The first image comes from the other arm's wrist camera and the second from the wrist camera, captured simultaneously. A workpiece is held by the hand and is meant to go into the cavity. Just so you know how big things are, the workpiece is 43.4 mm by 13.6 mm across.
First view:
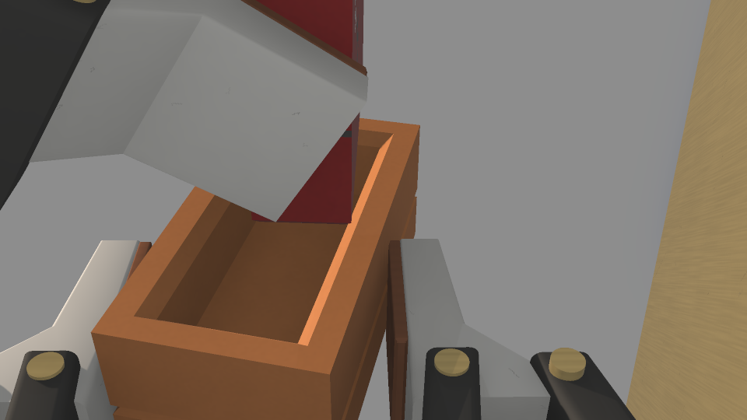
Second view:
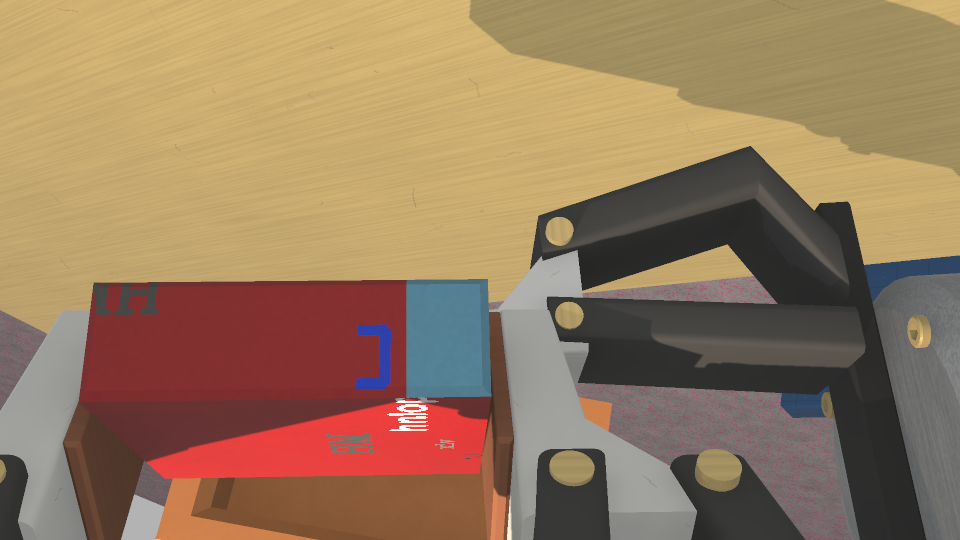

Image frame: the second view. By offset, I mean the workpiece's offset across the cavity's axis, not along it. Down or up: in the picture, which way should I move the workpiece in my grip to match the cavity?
down
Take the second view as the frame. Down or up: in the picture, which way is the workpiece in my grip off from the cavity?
up
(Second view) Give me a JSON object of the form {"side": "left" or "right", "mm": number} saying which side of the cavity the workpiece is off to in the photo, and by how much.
{"side": "left", "mm": 9}
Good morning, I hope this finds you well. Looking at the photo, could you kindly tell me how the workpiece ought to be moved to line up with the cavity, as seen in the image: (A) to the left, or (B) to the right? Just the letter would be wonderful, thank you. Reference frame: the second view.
B
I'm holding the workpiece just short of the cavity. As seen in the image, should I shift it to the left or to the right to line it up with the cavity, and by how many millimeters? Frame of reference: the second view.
To the right, 9 mm
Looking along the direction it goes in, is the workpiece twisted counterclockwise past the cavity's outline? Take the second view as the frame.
Yes.
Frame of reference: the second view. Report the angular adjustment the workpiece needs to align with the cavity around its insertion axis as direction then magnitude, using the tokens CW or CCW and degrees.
CW 11.4
